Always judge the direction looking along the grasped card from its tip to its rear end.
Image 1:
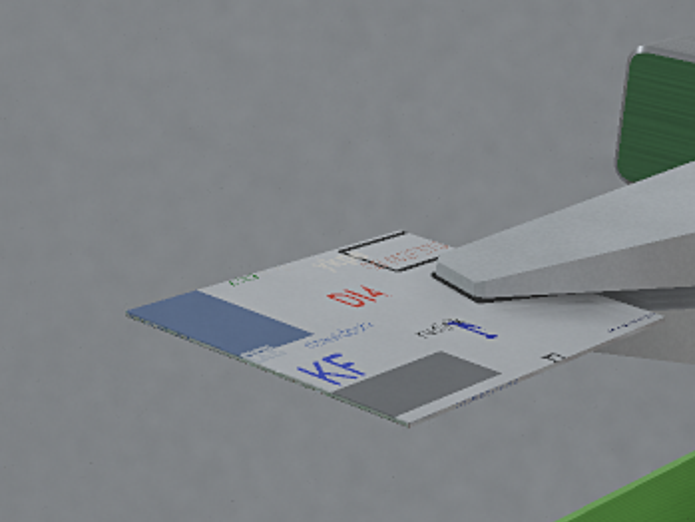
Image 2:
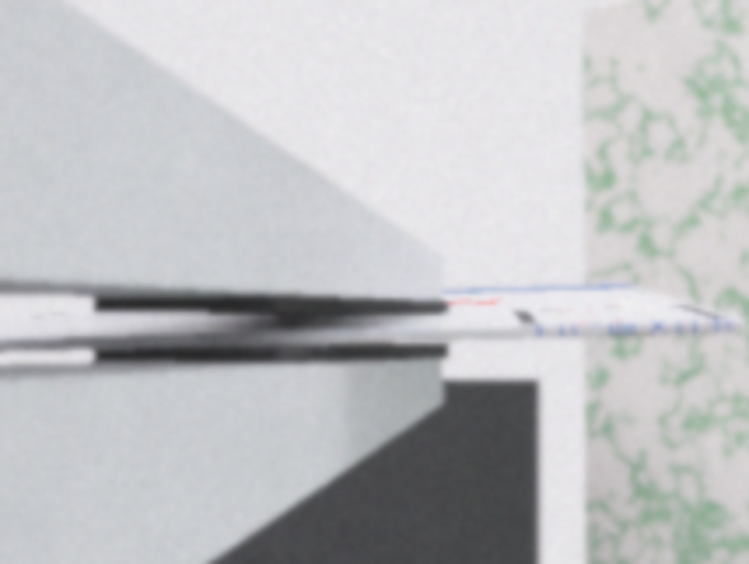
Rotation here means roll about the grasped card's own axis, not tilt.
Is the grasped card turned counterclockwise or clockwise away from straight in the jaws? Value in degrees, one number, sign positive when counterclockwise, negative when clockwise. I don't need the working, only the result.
-1.6
